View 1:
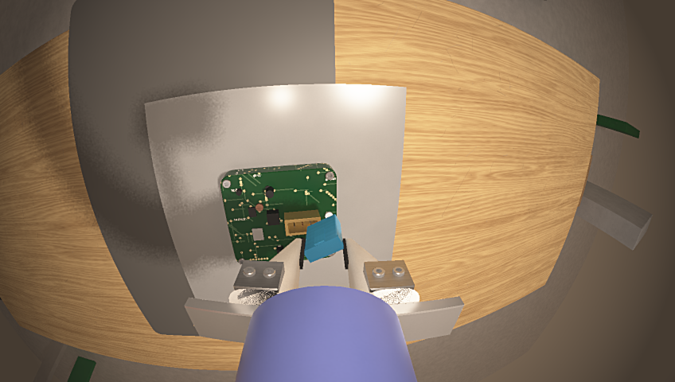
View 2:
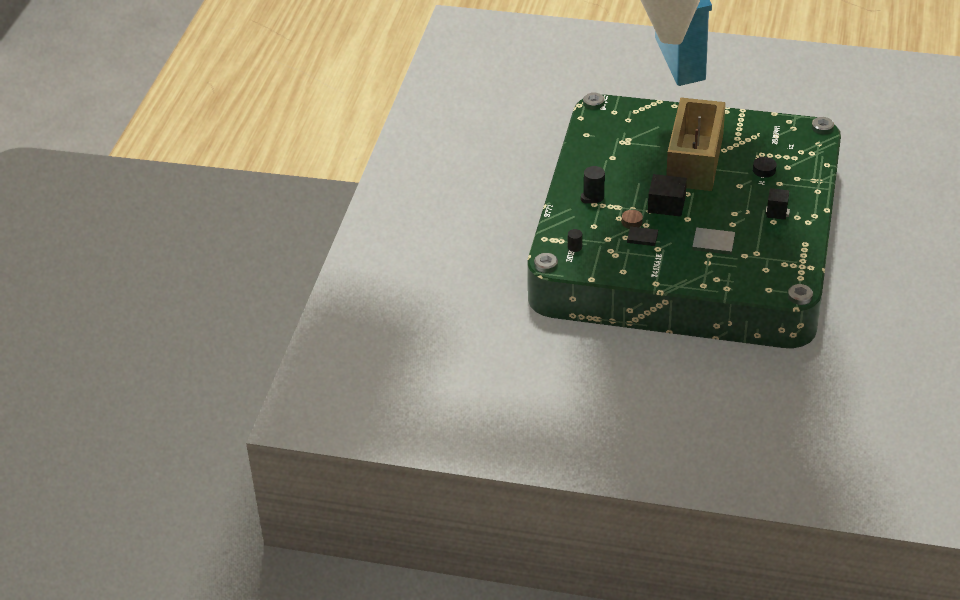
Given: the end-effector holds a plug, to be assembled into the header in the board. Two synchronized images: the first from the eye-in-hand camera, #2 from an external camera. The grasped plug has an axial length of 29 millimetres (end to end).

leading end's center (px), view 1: (323, 225)
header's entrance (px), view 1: (303, 226)
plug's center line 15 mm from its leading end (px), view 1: (323, 237)
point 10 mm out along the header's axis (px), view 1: (304, 234)
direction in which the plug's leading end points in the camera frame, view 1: [-0.05, -0.37, 0.93]
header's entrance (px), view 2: (697, 125)
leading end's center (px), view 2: (680, 58)
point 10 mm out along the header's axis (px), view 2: (699, 96)
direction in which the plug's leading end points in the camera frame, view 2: [0.07, 0.61, 0.79]
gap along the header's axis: 12.9 mm
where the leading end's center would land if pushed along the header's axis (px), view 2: (678, 95)
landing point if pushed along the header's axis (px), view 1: (320, 216)

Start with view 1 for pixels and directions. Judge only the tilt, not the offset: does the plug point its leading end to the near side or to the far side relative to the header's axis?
far side

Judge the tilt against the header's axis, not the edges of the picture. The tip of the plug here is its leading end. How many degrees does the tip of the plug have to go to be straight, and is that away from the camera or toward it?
2°, toward the camera

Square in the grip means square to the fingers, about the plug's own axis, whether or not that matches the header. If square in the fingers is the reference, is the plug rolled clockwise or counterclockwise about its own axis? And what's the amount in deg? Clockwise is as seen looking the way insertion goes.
28 degrees counterclockwise

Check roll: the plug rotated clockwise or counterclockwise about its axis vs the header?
counterclockwise

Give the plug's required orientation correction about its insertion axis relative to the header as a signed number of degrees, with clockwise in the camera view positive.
26°

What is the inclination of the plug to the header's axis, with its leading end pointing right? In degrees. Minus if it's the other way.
+9

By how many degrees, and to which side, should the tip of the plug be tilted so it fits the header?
9° to the left

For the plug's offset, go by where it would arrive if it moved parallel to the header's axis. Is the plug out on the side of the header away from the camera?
No

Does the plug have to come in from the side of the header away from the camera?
No

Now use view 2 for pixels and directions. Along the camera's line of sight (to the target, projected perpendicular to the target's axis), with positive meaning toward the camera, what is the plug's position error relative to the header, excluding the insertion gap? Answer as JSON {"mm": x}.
{"mm": -13.5}
